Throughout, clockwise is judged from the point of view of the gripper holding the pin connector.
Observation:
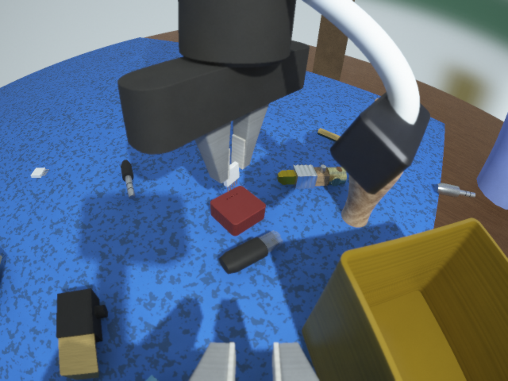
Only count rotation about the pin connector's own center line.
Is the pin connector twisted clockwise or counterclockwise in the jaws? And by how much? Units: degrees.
0.3 degrees clockwise
